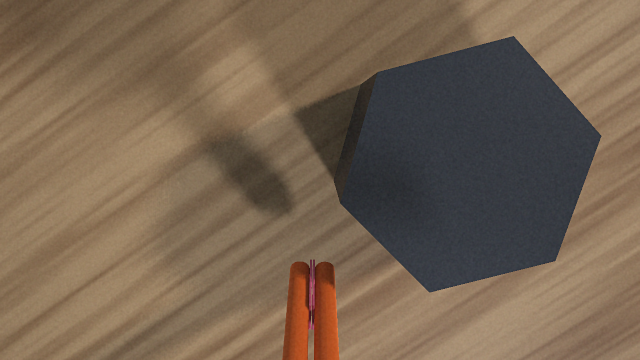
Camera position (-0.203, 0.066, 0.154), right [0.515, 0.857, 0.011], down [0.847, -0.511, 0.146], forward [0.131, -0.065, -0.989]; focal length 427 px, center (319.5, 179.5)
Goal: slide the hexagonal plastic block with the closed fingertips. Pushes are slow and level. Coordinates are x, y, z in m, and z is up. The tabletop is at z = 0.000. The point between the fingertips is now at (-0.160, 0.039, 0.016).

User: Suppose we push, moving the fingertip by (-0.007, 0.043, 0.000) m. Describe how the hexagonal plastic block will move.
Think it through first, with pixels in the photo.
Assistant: The push goes from (312, 270) to (411, 188).
In the photo, it goes mostly right.
The center of mass is at (445, 161). Projected to the push's height, it's at (441, 160).
The push's line passes through the center of mass.
Pushing right, through the center of mass, slides it with almost no turn.
Answer: It slides along with almost no turn.

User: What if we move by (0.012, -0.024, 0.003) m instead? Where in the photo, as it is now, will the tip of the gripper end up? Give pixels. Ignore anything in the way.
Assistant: (270, 337)

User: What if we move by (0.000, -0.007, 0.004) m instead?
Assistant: (294, 285)

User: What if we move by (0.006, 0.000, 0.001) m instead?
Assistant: (321, 286)
